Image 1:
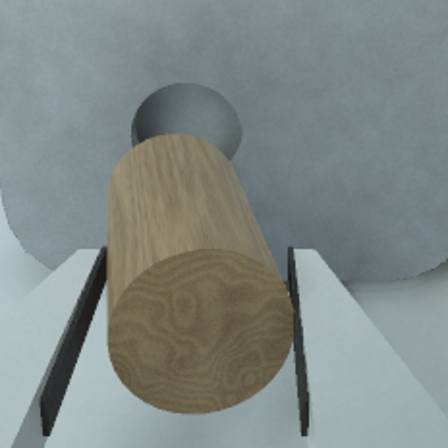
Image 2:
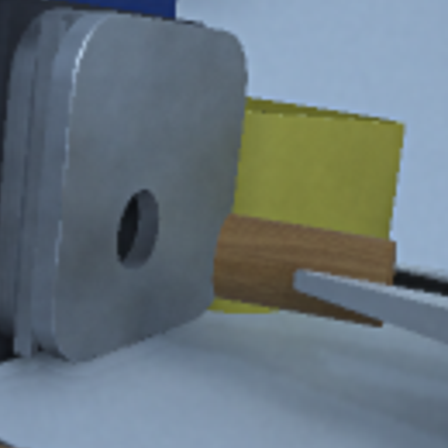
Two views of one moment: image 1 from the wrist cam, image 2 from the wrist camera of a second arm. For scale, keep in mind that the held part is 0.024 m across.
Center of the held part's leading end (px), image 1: [173, 196]
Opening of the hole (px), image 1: [186, 136]
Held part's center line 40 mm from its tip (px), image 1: [197, 308]
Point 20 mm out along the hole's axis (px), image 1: [178, 169]
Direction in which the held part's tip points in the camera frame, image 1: [-0.19, -0.30, 0.93]
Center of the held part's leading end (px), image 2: [225, 255]
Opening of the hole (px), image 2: [138, 230]
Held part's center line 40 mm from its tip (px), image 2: [365, 280]
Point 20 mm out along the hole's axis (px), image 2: [199, 243]
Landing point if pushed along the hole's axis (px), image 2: [137, 237]
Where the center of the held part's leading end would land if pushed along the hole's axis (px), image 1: [186, 145]

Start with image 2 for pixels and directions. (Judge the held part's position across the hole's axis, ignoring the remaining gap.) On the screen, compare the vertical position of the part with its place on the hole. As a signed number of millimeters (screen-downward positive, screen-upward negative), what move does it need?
-2.0 mm

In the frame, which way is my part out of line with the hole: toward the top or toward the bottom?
bottom

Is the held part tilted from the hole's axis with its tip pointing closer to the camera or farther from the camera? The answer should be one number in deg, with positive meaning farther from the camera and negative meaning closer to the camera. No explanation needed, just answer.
-10

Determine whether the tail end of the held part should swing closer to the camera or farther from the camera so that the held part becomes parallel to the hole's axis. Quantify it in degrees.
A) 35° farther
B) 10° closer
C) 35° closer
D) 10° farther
B
